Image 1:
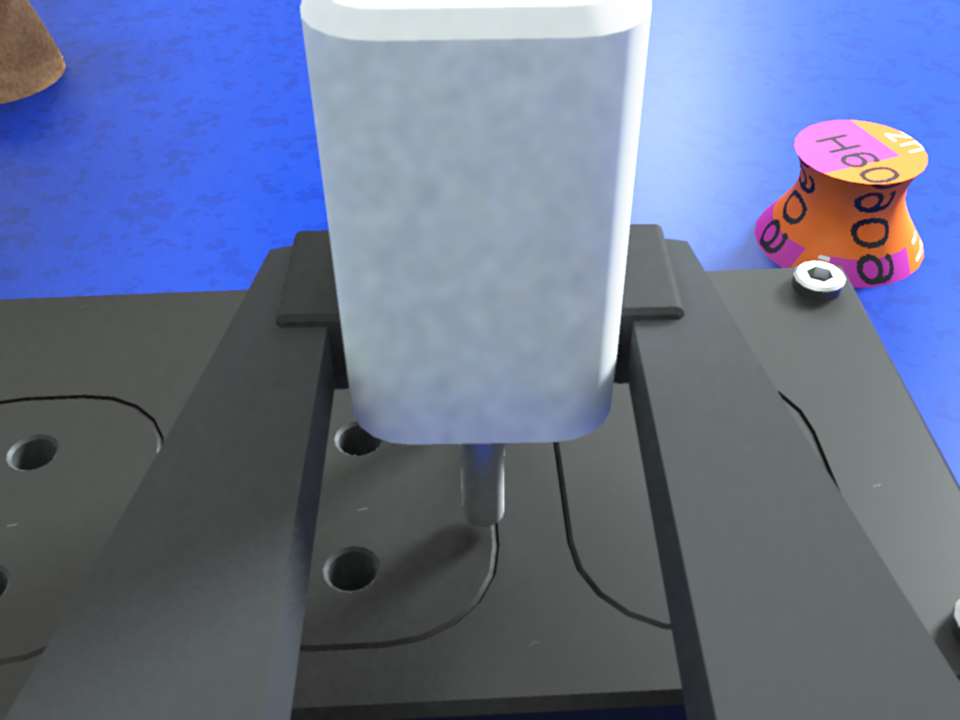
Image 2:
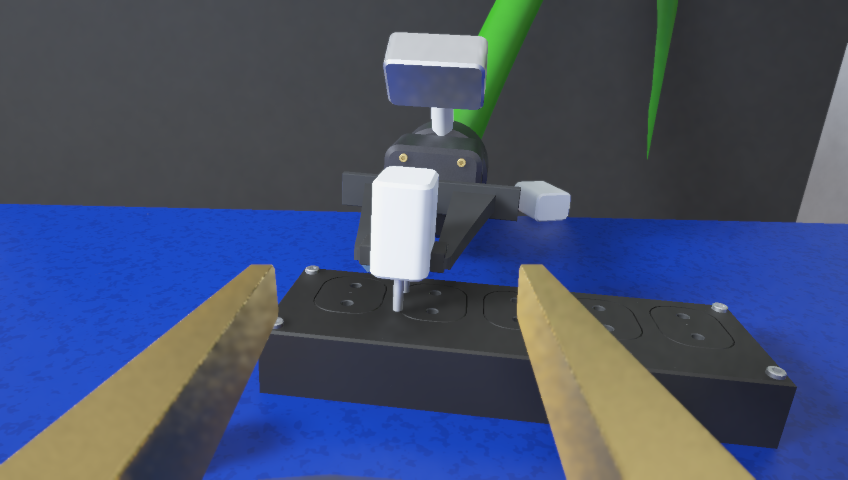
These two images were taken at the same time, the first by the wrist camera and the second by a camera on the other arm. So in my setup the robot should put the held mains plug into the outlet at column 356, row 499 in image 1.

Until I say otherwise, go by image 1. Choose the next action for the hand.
Shift the held mains plug 14.4 mm to the left and 4.5 mm nearer to the camera. Then slide it straight in.
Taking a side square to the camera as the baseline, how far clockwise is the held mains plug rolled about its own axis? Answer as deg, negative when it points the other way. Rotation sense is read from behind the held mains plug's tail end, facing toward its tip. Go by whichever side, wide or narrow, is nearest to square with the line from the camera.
0
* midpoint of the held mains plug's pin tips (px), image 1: [482, 449]
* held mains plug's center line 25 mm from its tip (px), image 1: [479, 271]
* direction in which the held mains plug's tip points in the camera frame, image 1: [0.01, 0.75, 0.66]
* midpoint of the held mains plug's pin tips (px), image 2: [401, 300]
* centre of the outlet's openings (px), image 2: [433, 301]
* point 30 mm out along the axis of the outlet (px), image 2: [438, 239]
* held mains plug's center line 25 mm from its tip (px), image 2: [403, 248]
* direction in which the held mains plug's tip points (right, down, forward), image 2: [-0.06, 0.94, 0.33]
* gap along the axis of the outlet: 1.5 mm
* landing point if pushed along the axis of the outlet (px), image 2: [401, 303]
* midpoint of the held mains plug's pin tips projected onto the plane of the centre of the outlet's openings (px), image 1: [482, 458]
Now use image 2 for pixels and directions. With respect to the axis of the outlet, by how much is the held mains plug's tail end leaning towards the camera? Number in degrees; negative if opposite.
-1
